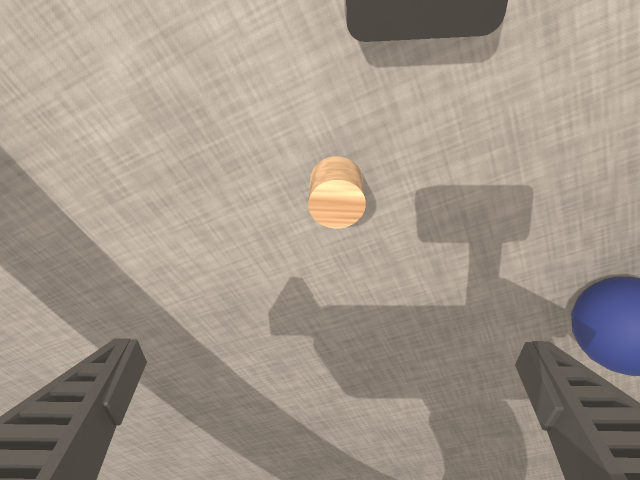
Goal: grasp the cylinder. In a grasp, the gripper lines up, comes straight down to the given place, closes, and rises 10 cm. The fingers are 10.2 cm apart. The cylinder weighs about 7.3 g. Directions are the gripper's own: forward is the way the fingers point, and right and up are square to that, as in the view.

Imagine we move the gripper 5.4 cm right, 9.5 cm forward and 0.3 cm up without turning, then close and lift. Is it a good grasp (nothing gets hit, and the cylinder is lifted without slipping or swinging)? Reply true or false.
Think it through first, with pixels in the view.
Open fingertips: [336, 174] and [565, 173]
Their height above the table: 1.5 cm
Way in: a finger hits the cylinder at [335, 191].
Answer: false
